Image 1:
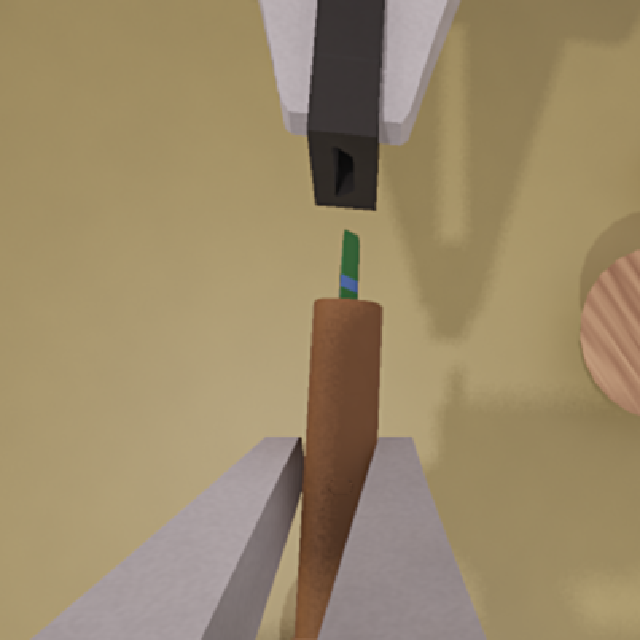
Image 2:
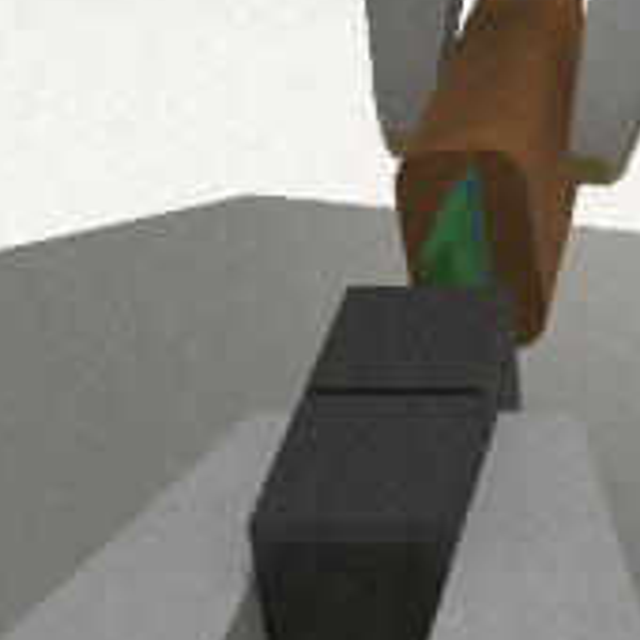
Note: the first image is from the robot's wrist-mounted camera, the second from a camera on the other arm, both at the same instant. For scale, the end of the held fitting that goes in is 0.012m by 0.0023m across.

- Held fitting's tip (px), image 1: [350, 246]
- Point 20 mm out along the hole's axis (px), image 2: [493, 272]
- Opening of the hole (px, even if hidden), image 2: [445, 432]
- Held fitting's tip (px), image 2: [447, 319]
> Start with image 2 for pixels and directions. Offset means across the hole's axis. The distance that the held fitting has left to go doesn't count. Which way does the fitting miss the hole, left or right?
left
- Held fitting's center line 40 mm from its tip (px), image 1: [335, 547]
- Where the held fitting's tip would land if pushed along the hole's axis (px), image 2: [416, 417]
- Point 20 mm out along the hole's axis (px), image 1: [334, 307]
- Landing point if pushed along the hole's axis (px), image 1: [355, 170]
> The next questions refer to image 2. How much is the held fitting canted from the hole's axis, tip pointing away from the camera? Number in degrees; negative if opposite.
-3
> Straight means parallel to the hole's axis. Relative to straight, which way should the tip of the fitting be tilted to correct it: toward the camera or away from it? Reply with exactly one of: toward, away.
away
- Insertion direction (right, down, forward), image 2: [0.00, 0.51, -0.86]
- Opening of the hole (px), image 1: [344, 173]
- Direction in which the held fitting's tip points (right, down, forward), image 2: [0.01, 0.46, -0.89]
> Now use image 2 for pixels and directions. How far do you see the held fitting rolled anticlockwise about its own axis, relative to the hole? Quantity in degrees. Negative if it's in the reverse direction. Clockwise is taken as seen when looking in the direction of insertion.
-4
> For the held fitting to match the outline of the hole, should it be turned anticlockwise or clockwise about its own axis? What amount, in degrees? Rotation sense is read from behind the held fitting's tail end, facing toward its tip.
Anticlockwise, 4°
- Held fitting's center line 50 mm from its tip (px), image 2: [537, 59]
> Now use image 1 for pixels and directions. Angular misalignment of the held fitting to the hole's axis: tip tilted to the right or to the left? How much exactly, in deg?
Left, 1°
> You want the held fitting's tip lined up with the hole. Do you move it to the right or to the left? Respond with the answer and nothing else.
Left
